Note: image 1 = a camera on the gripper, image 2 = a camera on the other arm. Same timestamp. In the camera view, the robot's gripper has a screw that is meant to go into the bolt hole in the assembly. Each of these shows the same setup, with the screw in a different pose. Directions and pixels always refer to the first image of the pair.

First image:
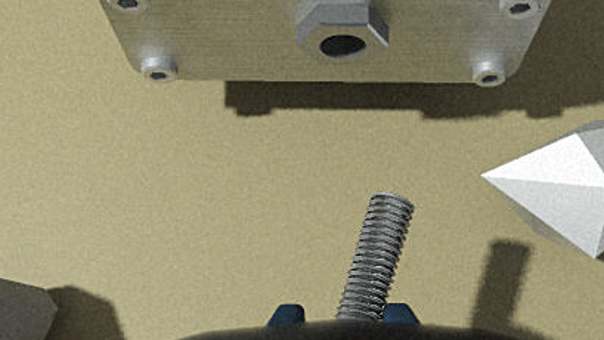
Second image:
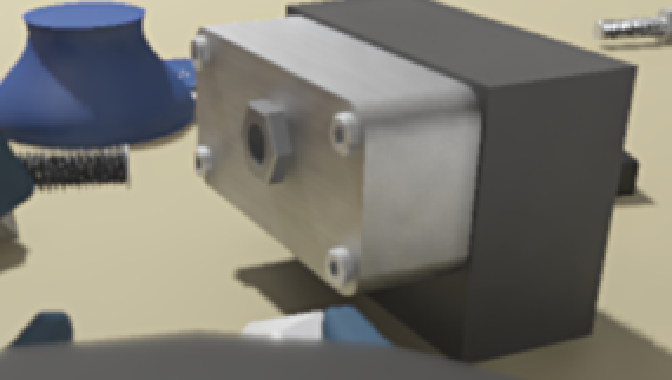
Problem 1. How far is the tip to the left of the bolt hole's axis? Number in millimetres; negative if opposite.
-8
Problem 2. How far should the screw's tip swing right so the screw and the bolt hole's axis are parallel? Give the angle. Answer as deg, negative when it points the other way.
-17
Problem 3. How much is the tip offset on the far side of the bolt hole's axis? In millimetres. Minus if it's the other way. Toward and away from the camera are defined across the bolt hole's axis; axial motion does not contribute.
-2
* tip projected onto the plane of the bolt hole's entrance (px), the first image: (389, 41)

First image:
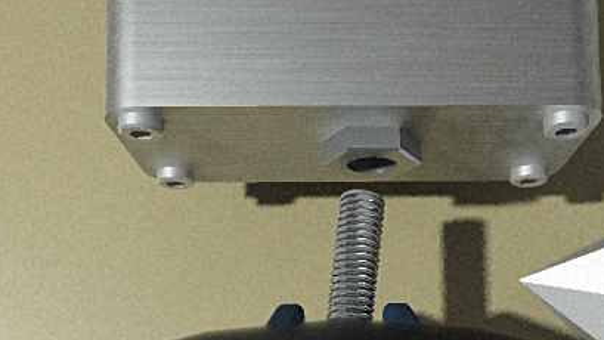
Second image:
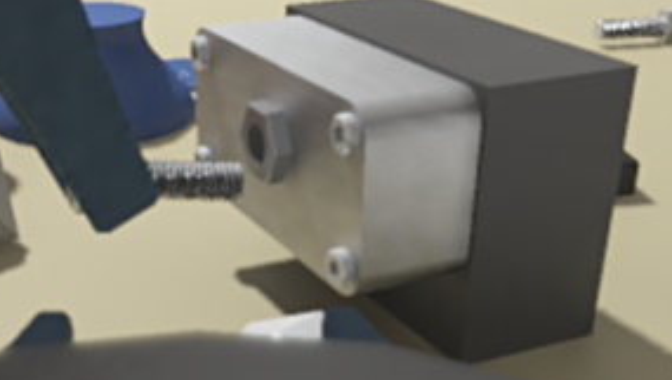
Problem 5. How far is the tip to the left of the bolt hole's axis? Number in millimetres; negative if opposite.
+2
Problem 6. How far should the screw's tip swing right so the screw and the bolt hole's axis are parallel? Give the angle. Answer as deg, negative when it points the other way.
-6
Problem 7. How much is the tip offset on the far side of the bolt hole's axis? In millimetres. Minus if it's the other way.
+8
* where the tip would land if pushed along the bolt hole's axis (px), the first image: (362, 180)
